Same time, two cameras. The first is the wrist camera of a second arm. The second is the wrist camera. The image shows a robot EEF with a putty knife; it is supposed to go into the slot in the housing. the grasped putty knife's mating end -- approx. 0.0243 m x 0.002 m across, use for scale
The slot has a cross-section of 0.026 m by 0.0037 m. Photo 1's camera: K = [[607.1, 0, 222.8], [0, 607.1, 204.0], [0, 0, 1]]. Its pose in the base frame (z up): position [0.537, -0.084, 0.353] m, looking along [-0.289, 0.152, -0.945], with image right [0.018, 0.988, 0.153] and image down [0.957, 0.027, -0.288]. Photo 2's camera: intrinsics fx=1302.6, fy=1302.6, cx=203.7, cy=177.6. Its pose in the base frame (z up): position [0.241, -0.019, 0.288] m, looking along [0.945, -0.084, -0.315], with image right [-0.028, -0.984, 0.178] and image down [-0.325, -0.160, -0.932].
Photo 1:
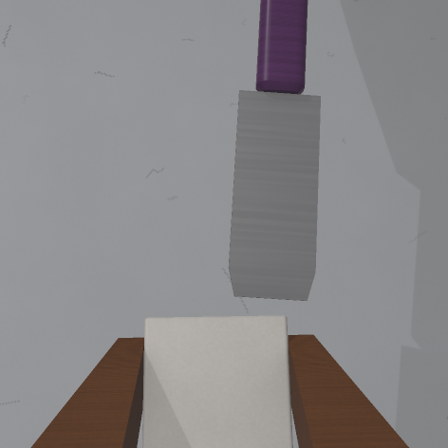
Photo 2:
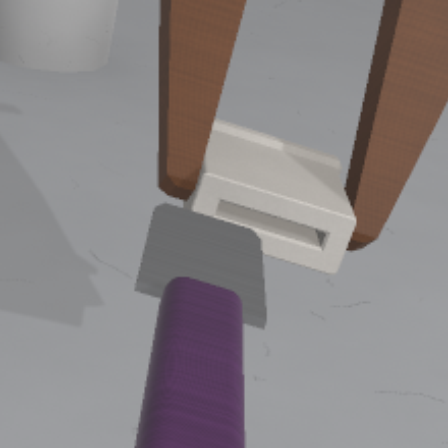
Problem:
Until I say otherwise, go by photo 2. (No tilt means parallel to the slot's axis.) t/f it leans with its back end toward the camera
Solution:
true
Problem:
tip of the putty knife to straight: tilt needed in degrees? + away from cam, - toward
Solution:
-5.9°
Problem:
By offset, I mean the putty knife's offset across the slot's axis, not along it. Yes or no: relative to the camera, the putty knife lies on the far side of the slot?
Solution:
No
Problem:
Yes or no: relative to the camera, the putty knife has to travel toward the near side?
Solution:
No
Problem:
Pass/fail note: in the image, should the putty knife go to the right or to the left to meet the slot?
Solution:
To the right
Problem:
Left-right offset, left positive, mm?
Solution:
13.9 mm
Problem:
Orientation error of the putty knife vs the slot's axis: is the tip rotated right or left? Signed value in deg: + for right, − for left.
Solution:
2.0
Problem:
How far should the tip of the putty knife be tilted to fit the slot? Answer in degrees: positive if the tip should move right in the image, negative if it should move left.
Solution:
-2.0°
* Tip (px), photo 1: [270, 298]
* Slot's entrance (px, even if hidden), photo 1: [215, 319]
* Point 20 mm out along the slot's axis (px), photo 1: [214, 247]
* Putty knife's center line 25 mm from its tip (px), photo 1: [274, 210]
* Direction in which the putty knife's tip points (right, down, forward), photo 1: [-0.06, 0.97, -0.21]
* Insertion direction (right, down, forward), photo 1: [0.02, 0.96, -0.29]
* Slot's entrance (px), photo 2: [270, 225]
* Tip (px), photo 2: [207, 217]
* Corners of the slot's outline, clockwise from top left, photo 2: [219, 201], [326, 234], [321, 248], [214, 216]
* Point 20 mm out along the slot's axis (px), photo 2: [277, 258]
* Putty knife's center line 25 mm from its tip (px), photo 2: [205, 249]
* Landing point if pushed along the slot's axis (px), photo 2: [206, 209]
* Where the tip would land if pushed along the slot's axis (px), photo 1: [271, 318]
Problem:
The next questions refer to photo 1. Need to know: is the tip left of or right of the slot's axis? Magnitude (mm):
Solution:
Right, 15.1 mm
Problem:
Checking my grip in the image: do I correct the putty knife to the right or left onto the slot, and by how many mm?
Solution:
Left, 15.1 mm
